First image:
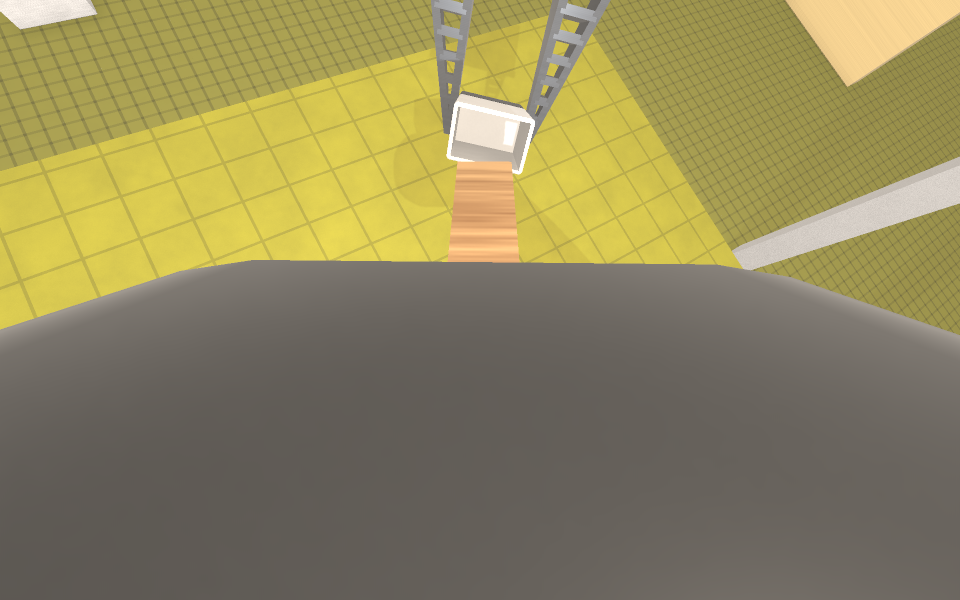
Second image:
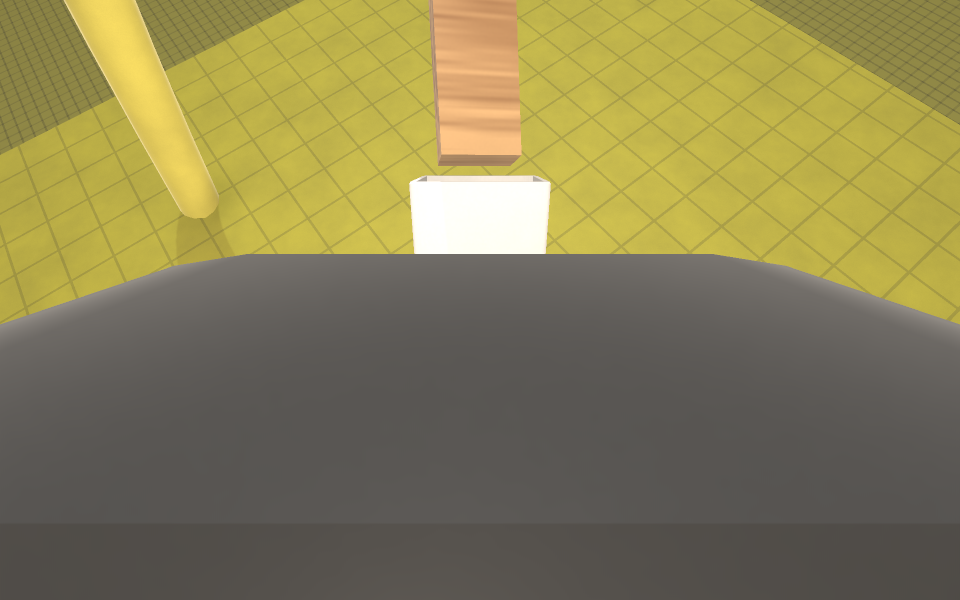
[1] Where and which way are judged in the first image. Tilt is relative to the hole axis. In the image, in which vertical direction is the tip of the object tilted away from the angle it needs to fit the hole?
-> Up

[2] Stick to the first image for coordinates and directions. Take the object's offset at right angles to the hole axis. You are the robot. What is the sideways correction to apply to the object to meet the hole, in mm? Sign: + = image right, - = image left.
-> +2.2 mm

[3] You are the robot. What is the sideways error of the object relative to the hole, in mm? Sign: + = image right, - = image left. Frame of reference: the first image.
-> -2.2 mm

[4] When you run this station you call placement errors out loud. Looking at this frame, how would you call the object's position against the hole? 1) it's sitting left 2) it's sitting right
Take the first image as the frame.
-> 1

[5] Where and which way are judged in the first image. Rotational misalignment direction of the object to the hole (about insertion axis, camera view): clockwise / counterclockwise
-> counterclockwise

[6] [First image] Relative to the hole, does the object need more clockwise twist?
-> Yes.

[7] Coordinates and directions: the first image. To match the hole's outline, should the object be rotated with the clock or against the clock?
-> with

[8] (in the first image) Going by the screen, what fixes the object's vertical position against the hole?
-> Bring it higher
